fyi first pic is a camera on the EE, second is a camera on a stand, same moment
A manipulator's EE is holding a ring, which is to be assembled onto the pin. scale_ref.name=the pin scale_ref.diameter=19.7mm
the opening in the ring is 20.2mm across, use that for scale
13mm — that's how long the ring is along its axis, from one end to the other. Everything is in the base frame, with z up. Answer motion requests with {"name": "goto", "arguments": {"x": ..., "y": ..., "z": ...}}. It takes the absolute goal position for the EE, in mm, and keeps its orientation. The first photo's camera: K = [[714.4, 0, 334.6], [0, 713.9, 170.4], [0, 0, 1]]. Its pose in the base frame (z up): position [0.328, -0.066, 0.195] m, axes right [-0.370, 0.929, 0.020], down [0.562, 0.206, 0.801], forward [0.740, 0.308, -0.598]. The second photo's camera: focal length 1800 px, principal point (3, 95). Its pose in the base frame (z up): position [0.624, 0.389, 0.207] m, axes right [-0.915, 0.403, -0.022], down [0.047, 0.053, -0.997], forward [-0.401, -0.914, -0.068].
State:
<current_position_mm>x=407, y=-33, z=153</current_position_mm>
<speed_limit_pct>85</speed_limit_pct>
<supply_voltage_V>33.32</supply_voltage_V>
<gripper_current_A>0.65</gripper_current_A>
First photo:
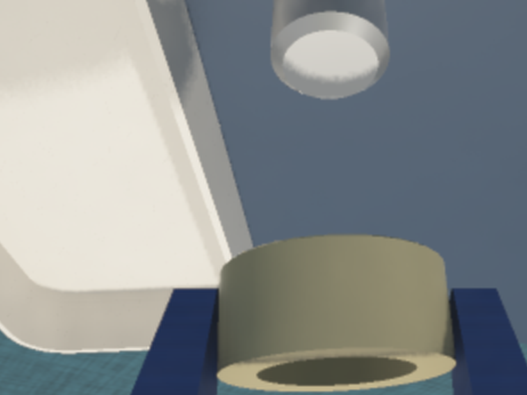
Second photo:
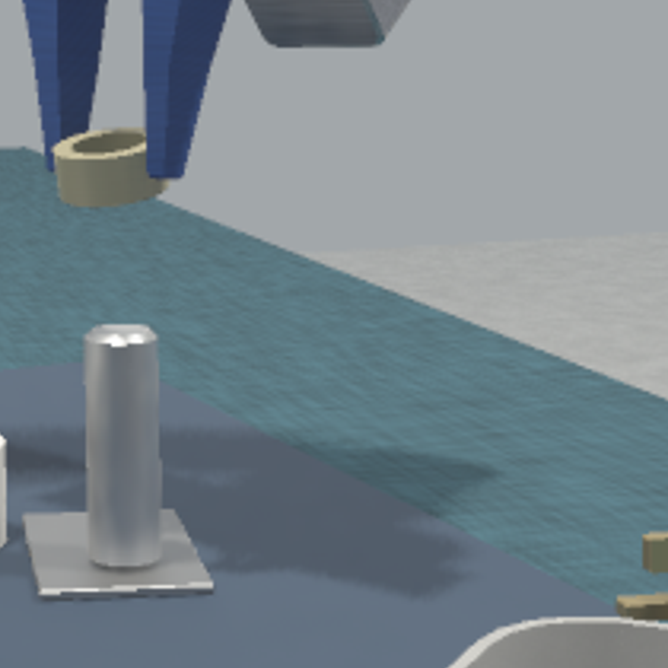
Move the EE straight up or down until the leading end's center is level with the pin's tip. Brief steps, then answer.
Now at x=407, y=-33, z=153
Move by x=0, y=0, z=-37
x: 407 + 0 = 407
y: -33 + 0 = -33
z: 153 - 37 = 116
Final answer: {"name": "goto", "arguments": {"x": 407, "y": -33, "z": 116}}
